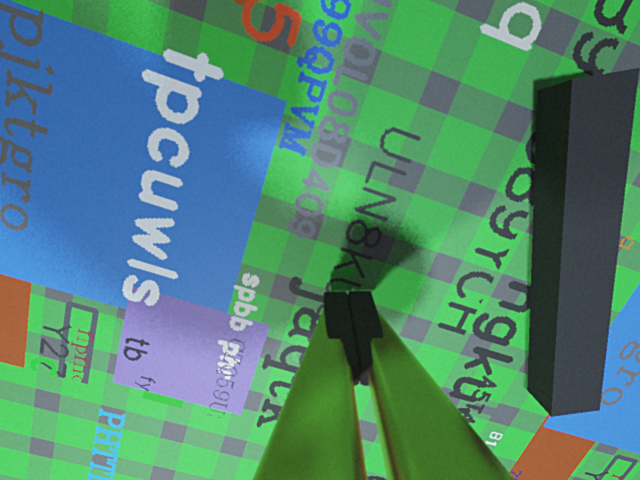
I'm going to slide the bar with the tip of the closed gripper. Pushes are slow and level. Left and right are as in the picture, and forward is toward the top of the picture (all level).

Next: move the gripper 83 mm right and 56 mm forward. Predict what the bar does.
It slides, and turns clockwise by about 20° (seen from above).
